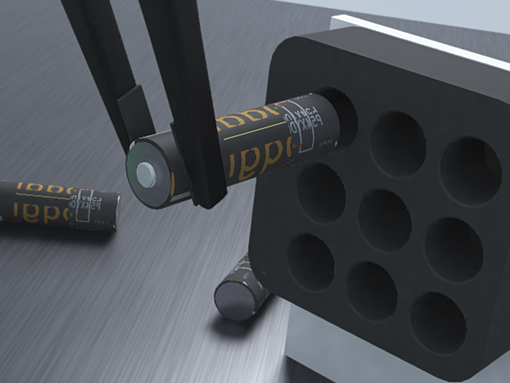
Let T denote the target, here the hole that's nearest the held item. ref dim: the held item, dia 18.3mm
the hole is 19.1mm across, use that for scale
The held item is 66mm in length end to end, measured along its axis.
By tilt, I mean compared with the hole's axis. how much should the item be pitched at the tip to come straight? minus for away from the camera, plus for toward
-2°
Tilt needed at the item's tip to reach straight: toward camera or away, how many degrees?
Away, 2°
